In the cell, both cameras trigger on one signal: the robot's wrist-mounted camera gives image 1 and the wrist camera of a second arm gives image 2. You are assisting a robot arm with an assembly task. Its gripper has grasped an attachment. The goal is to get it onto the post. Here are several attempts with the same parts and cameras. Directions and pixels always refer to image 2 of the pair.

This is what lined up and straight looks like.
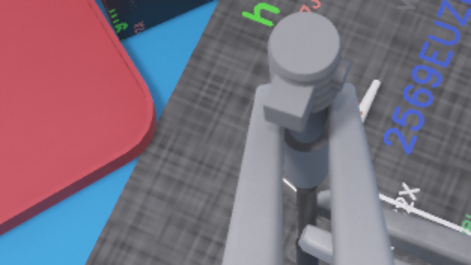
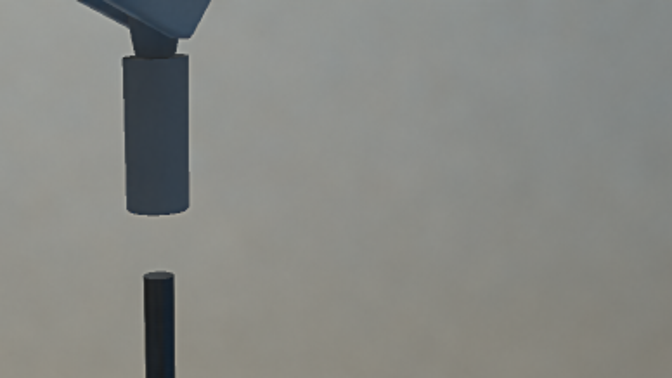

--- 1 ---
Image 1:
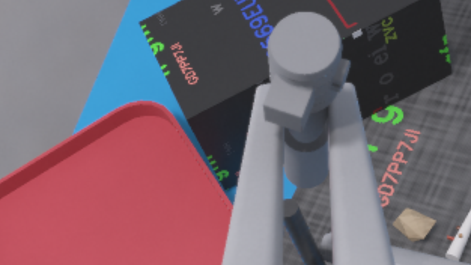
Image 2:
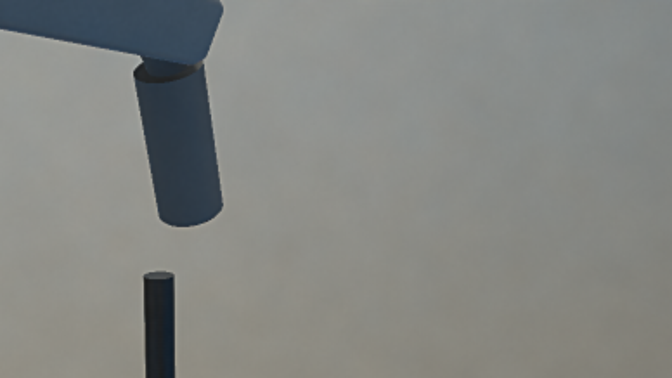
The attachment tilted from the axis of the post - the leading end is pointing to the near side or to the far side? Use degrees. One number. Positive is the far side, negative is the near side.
+18
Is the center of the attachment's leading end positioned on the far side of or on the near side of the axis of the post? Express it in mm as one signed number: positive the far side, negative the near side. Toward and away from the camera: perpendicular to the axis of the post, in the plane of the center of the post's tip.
-6.2
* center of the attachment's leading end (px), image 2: (190, 210)

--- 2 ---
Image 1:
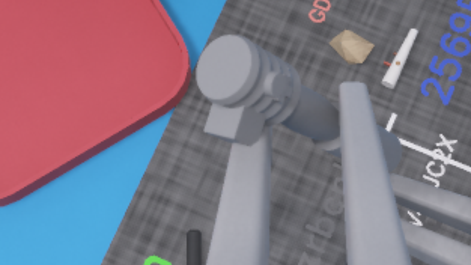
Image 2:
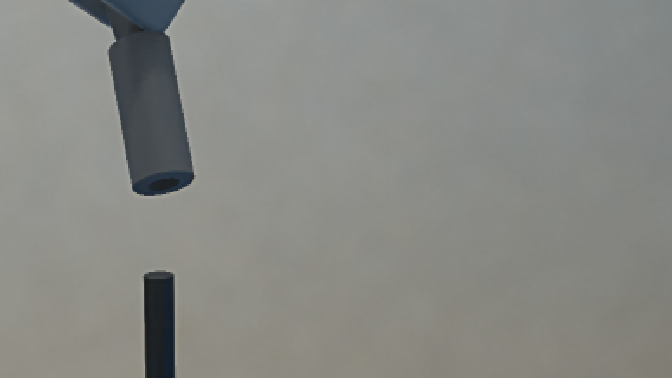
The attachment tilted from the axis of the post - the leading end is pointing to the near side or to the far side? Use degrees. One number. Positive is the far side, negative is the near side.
-29
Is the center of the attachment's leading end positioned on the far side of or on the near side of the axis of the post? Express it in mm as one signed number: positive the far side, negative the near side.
+0.3
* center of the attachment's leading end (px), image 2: (163, 184)
